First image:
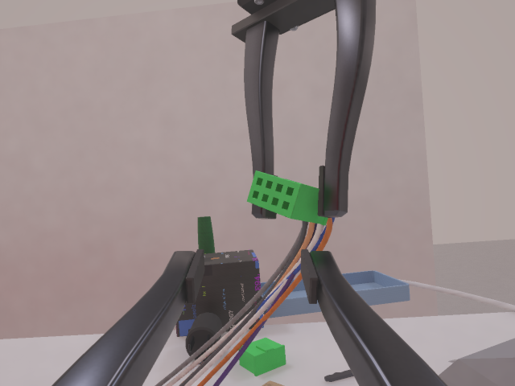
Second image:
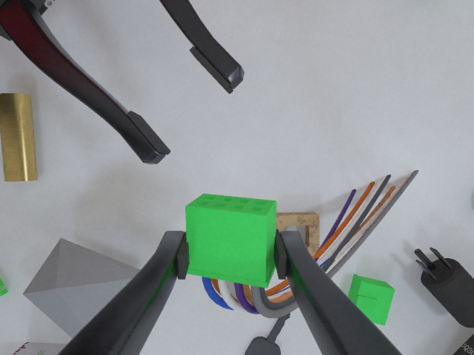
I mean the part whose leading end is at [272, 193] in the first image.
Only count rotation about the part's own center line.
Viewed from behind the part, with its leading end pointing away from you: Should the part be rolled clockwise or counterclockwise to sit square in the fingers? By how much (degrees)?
18 degrees clockwise

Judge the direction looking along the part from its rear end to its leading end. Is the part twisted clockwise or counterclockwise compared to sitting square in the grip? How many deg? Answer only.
18 degrees counterclockwise

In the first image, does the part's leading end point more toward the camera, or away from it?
Toward

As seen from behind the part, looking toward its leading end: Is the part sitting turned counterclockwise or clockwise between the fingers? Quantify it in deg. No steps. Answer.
18 degrees counterclockwise

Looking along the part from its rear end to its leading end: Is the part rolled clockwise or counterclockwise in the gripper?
Counterclockwise
